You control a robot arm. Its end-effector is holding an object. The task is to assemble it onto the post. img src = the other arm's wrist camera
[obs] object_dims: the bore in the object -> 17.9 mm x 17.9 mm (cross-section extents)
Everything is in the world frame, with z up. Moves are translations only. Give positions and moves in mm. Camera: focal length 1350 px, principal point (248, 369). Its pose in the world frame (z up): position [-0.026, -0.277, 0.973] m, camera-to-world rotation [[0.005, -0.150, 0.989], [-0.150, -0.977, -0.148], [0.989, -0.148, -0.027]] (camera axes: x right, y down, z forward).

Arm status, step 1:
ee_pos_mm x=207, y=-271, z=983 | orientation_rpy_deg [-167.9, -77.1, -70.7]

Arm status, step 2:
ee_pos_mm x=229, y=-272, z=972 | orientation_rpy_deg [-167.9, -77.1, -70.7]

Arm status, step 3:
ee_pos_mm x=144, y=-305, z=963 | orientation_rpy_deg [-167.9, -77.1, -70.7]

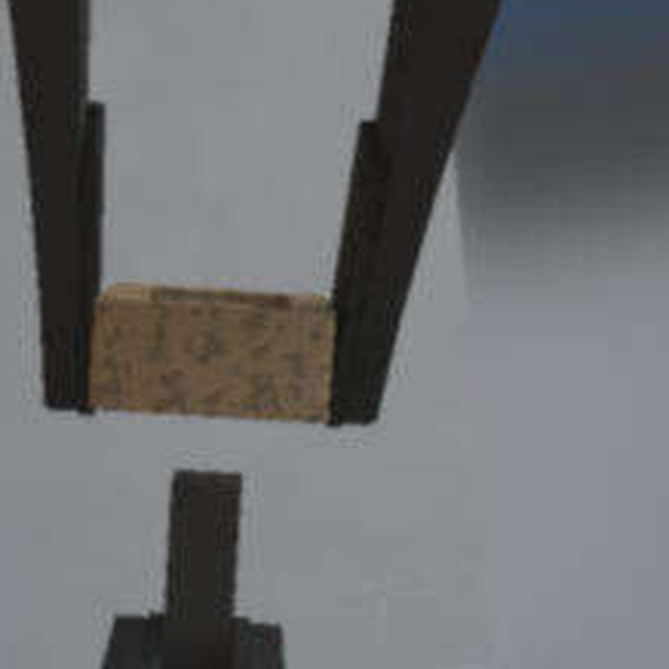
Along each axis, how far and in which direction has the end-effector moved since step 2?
x=-85, y=-33, z=-9
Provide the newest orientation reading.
[-167.9, -77.1, -70.7]
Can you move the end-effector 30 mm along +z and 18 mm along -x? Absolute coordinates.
x=126, y=-305, z=993
